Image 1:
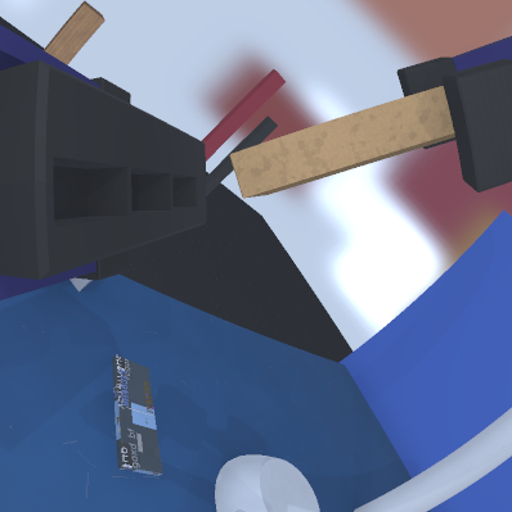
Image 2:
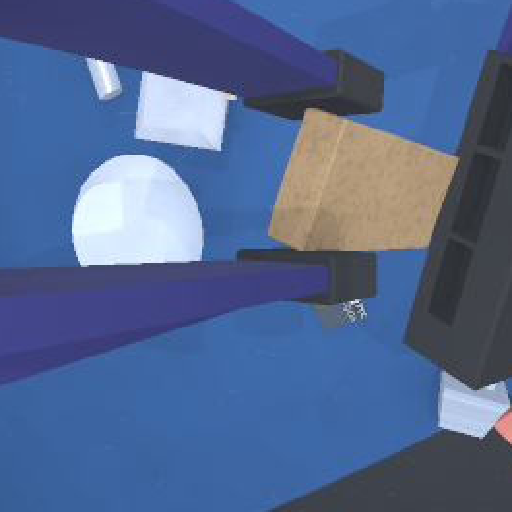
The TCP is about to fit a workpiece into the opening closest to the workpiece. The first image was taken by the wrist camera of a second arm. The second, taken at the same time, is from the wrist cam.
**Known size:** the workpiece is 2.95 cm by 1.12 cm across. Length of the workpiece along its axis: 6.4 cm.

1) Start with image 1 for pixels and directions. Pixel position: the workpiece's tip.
(250, 177)
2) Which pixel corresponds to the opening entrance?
(153, 191)
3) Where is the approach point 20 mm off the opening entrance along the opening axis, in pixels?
(219, 190)
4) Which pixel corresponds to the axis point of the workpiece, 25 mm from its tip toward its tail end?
(335, 150)
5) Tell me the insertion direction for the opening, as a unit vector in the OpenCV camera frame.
[-0.97, 0.00, 0.25]
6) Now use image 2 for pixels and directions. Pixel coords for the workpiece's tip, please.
(427, 197)
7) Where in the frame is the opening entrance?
(475, 197)
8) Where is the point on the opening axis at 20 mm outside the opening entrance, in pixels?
(438, 194)
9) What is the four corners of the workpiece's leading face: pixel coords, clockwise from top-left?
(428, 147), (459, 158), (427, 247), (397, 234)
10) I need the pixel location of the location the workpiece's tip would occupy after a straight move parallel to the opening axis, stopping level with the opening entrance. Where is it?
(482, 200)
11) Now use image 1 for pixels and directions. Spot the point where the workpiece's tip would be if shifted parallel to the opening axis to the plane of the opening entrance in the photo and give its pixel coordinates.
(153, 180)
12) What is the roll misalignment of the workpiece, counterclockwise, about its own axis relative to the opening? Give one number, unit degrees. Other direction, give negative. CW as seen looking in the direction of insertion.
0
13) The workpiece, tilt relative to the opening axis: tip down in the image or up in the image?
down
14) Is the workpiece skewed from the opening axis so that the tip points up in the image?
no
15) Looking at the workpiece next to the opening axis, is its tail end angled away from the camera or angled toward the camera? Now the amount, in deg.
7 degrees toward
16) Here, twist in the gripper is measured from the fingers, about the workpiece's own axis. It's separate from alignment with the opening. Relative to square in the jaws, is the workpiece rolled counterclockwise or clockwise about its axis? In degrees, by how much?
20 degrees clockwise
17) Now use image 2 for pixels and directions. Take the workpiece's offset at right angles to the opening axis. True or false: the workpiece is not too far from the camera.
True
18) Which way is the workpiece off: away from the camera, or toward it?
toward
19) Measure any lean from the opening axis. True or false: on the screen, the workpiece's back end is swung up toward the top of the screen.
True
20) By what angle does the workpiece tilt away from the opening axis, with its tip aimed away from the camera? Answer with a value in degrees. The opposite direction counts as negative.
18
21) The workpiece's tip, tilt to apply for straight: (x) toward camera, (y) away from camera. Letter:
x
